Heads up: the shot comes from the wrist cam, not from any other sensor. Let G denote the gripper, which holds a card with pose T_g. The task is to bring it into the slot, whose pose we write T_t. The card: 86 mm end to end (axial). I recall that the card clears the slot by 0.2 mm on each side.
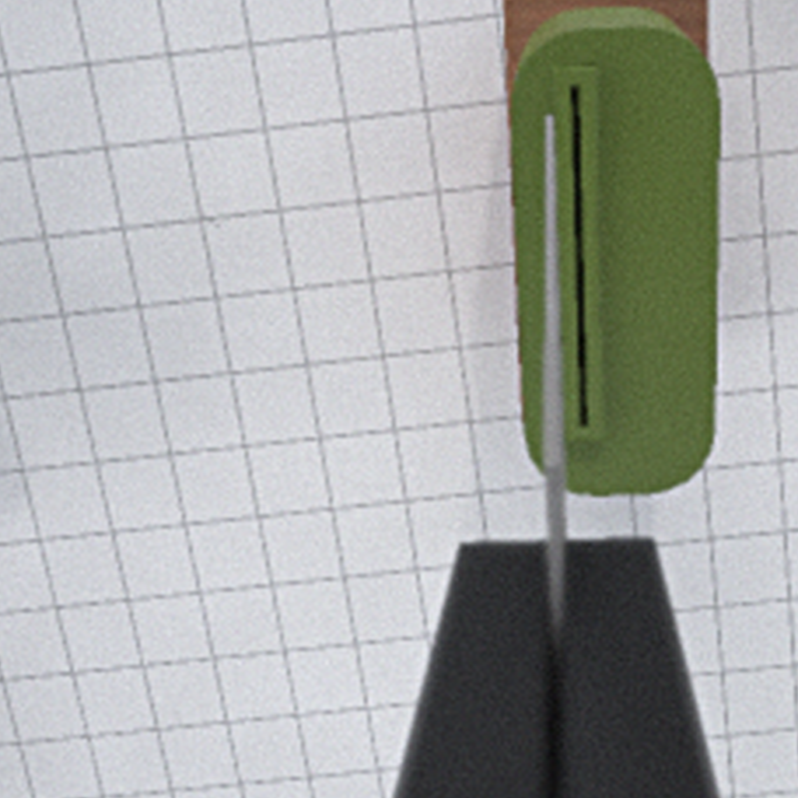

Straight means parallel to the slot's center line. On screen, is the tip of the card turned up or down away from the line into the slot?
up

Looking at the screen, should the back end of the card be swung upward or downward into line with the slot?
upward

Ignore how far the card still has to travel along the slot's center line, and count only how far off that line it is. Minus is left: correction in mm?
3.5 mm

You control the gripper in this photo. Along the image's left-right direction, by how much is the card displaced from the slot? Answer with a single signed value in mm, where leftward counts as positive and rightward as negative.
+3.5 mm
